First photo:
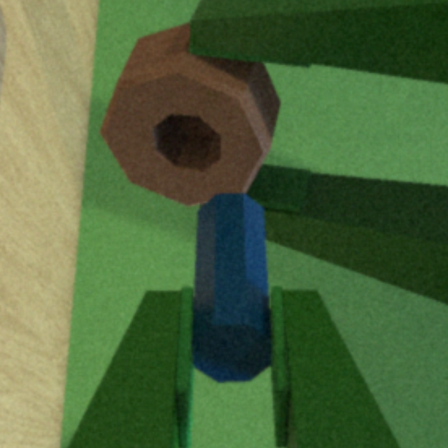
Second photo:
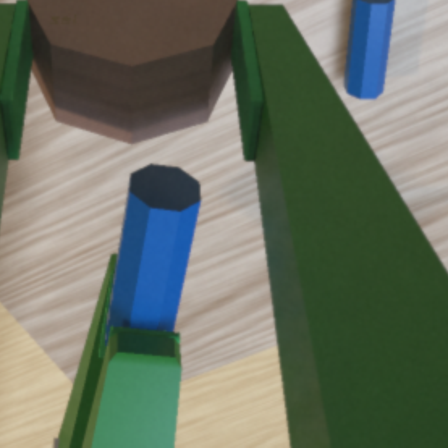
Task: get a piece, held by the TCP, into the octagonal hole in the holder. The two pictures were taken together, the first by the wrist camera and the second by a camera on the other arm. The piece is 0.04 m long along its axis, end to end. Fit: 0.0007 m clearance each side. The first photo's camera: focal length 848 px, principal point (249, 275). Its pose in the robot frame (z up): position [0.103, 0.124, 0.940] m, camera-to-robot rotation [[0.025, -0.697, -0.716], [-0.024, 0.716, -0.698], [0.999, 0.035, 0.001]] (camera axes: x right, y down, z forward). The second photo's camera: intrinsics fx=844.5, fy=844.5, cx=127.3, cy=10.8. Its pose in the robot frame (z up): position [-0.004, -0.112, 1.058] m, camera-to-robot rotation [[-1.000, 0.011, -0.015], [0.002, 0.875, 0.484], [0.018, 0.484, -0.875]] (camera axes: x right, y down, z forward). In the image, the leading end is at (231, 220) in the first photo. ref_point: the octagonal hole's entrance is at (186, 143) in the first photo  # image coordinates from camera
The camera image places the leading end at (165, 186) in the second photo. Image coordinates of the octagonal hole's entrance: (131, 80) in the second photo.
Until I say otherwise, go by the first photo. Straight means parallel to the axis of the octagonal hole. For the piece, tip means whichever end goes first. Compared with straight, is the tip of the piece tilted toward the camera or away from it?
The tip is tilted 10° away from the camera.
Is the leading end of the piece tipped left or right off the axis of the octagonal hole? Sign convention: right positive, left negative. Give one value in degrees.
-8
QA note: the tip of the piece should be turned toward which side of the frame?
Right
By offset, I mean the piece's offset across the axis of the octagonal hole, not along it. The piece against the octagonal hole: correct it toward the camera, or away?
toward the camera
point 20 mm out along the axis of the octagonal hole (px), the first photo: (165, 204)
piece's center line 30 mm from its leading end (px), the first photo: (232, 316)
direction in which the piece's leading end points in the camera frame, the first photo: [-0.02, -0.62, 0.78]
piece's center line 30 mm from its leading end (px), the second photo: (143, 304)
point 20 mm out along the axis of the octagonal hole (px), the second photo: (131, 154)
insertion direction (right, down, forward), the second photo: [0.00, -0.80, -0.60]
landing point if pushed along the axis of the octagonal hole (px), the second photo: (167, 126)
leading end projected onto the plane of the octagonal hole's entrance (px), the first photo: (243, 173)
